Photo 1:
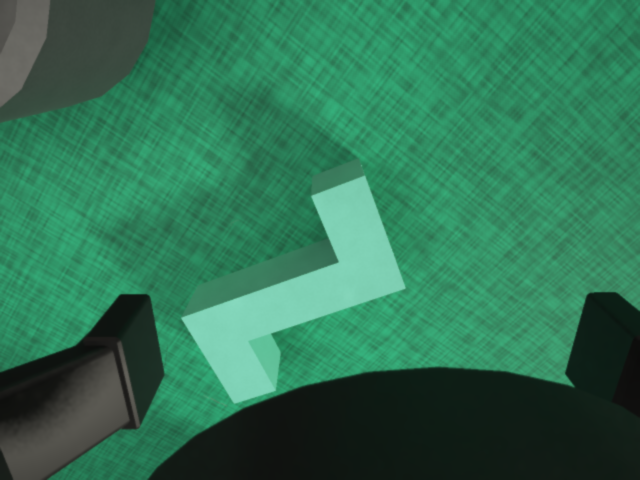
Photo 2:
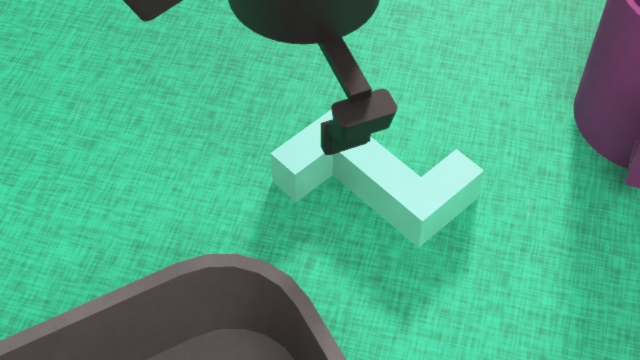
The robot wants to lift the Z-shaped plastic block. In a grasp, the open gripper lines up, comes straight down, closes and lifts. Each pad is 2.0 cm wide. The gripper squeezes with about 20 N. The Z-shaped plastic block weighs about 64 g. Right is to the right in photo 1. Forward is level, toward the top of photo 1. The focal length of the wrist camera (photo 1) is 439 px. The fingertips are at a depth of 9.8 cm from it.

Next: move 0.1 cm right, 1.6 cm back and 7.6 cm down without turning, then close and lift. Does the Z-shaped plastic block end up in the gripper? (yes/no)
yes

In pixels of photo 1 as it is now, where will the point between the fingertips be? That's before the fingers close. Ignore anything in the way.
(349, 254)

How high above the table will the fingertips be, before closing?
1.4 cm
